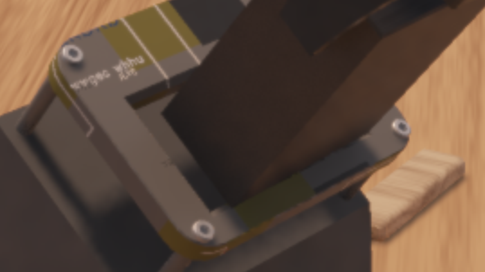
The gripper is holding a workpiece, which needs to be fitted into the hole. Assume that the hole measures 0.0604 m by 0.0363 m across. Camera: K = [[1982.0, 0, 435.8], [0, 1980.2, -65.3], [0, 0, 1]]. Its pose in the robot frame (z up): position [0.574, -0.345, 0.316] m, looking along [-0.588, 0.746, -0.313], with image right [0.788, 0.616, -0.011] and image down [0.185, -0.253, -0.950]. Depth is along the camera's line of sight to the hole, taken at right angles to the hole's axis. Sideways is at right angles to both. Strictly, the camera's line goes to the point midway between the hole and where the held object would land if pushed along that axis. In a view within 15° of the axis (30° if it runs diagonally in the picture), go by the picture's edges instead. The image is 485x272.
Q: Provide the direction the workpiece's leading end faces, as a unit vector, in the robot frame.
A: [-0.66, 0.01, -0.75]

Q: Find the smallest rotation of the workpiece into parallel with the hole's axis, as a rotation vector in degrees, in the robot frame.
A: [-1, -2, 0]

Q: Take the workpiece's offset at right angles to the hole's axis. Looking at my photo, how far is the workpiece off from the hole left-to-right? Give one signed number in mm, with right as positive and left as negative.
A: +4.4 mm

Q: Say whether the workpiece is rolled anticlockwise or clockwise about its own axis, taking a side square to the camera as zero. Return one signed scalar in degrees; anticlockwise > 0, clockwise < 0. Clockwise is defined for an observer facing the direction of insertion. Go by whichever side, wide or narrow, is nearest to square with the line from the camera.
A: -16

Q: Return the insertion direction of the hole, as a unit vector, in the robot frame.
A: [-0.64, 0.00, -0.77]

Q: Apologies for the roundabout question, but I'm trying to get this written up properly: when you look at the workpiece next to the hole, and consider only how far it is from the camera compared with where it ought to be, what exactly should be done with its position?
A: Move it farther from the camera

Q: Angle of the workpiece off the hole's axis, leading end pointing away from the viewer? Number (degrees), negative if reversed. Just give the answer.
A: 1
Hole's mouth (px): (252, 116)
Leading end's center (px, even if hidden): (266, 125)
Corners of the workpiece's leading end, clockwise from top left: (162, 116), (299, 50), (363, 133), (230, 206)
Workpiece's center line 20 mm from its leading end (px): (300, 85)
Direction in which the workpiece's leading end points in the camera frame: [-0.51, 0.59, 0.63]
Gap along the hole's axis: 2.5 mm
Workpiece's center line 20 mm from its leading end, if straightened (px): (299, 83)
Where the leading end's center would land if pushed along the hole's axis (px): (262, 130)
